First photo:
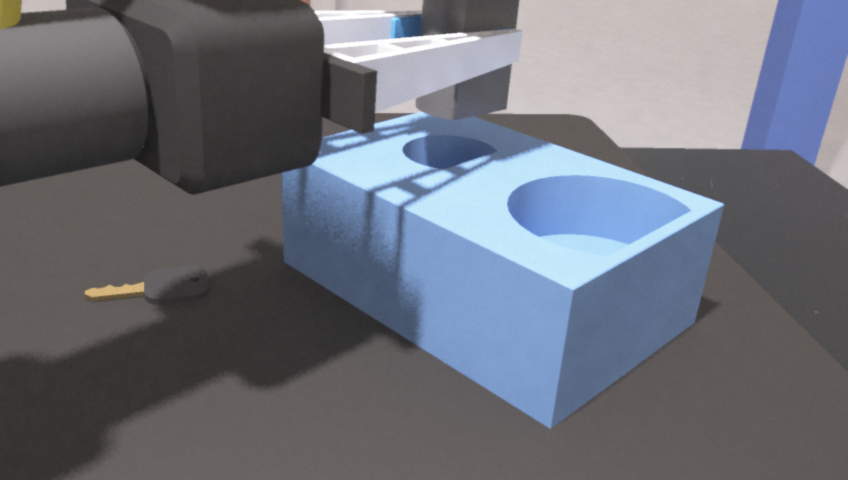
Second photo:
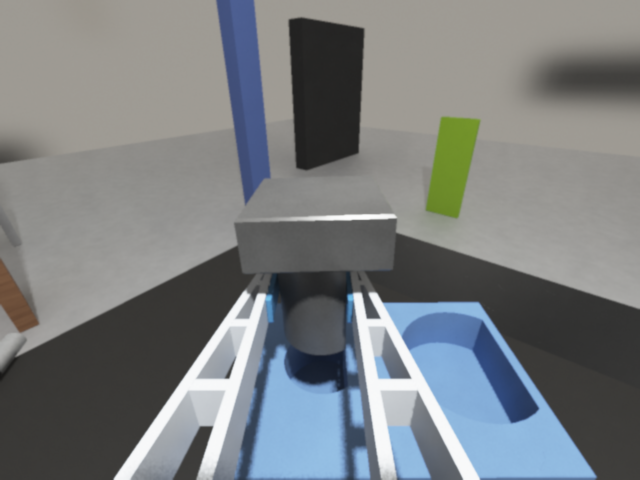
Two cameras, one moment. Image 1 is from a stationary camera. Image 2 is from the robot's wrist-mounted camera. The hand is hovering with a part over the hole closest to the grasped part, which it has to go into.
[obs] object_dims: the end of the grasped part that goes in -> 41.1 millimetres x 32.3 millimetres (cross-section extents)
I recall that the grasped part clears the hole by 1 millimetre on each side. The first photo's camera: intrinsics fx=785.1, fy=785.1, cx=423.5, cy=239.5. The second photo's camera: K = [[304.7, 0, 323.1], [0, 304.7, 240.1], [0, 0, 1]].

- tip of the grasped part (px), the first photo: x=461, y=108
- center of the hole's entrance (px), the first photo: x=450, y=151
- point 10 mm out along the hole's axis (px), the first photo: x=452, y=130
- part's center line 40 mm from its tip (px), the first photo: x=470, y=15
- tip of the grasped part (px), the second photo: x=322, y=325
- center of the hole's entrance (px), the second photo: x=323, y=358
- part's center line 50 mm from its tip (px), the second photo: x=318, y=243
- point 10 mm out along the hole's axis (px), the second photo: x=322, y=345
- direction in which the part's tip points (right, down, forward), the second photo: [0.03, 0.90, 0.44]
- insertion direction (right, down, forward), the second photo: [0.01, 0.88, 0.48]
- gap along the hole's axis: 18.9 mm
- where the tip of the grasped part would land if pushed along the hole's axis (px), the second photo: x=322, y=350
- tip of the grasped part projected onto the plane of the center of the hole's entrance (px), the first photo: x=458, y=148
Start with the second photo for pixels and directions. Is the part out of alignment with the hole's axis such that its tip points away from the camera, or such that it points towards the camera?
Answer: towards
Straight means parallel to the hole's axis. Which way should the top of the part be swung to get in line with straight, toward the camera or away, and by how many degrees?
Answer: Toward the camera, 2.8°
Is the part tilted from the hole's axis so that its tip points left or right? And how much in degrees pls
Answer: right, 1.2 deg
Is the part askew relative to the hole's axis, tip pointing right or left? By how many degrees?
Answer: right, 1.2 deg
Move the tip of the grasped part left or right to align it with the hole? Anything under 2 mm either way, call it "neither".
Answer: neither
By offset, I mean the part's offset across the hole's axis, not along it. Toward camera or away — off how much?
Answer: 5.7 mm away from the camera.
